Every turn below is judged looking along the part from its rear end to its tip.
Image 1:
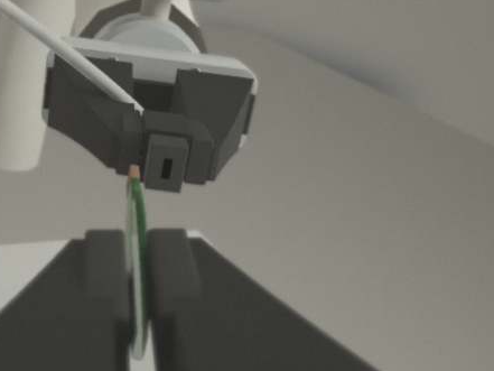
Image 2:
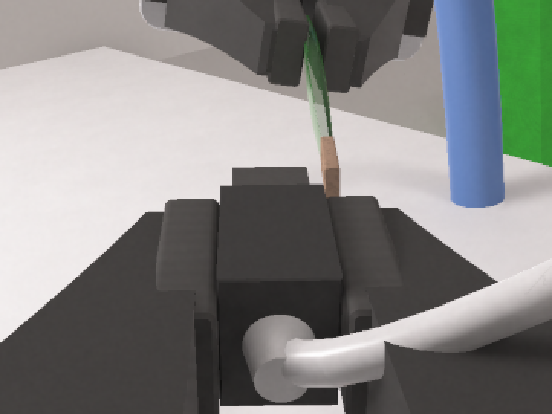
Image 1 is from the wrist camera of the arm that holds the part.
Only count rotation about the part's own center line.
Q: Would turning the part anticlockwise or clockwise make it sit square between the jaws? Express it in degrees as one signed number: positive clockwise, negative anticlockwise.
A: -12
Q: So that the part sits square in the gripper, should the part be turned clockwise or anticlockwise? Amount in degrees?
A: 12° anticlockwise
